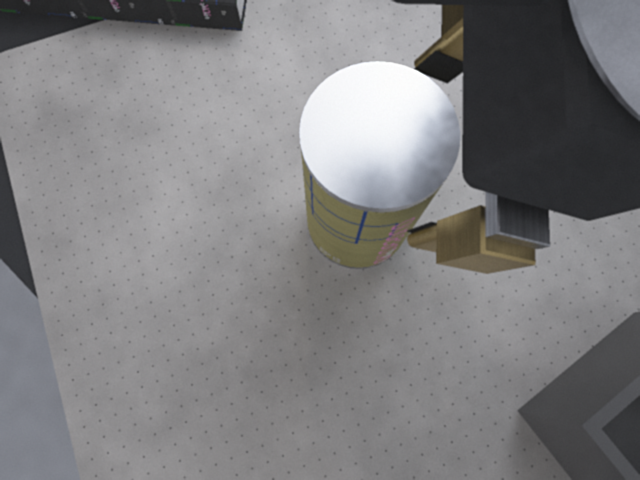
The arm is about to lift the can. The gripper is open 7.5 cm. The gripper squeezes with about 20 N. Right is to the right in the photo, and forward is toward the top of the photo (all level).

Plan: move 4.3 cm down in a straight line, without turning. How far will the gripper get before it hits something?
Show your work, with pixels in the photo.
Path of the gripper's tip: [428, 152] to [410, 187]
Height above the table: 10.8 cm to 6.5 cm
After 3.2 cm, the body of the gripper hits the can at [459, 132].
Answer: About 3.2 cm
